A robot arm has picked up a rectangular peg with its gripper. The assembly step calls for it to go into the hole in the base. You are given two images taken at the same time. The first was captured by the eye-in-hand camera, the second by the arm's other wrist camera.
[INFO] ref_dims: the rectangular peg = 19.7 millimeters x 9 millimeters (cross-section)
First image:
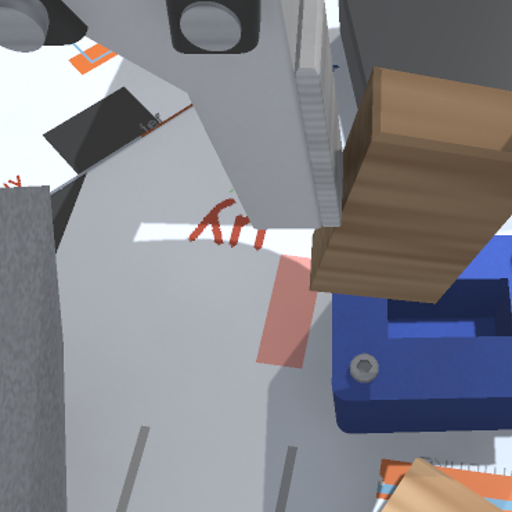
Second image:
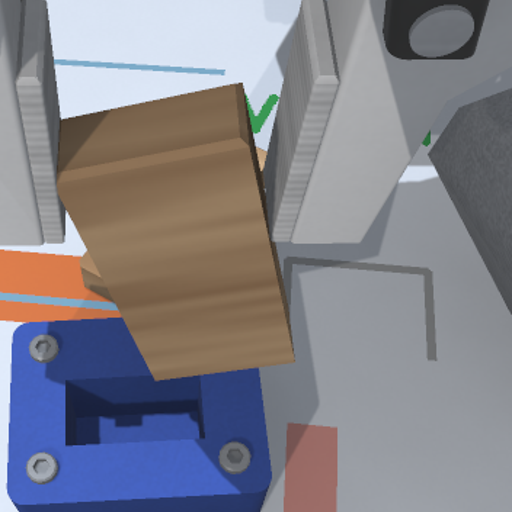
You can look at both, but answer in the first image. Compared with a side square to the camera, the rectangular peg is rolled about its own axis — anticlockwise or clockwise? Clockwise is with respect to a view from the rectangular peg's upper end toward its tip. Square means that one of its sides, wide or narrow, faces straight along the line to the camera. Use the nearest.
anticlockwise
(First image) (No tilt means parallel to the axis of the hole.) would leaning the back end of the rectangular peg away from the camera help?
yes
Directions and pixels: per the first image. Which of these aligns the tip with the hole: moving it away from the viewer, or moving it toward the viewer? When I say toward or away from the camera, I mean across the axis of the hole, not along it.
away
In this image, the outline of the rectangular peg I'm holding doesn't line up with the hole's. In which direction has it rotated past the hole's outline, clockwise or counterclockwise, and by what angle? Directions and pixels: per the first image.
Clockwise, 2°.
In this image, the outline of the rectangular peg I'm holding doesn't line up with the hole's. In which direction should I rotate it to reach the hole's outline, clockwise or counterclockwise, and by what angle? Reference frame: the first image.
Counterclockwise, 2°.
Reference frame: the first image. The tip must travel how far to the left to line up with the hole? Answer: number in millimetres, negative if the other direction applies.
-13.3
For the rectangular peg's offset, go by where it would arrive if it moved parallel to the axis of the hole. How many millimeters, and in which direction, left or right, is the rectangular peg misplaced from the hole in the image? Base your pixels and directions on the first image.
13.3 mm, left
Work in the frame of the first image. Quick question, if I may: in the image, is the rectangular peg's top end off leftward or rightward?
It is off 13° rightward.
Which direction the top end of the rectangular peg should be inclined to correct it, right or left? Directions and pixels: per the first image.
It should be inclined to the left.
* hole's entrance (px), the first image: x=449, y=307
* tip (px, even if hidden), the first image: x=373, y=271
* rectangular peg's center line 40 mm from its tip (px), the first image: x=455, y=131
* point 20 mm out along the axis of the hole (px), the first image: x=461, y=251
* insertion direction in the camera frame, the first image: [-0.05, 0.44, 0.90]
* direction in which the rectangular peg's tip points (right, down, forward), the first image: [-0.27, 0.34, 0.90]
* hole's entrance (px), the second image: x=133, y=408
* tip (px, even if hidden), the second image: x=223, y=346
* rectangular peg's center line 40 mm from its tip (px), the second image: x=154, y=151
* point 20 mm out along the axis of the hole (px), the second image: x=127, y=354
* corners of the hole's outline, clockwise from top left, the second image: x=65, y=380, x=199, y=372, x=205, y=438, x=65, y=446
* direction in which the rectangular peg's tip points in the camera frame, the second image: [0.26, 0.53, 0.81]
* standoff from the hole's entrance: 17.1 mm
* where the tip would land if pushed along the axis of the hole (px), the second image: x=217, y=393
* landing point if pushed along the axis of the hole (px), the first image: x=372, y=318
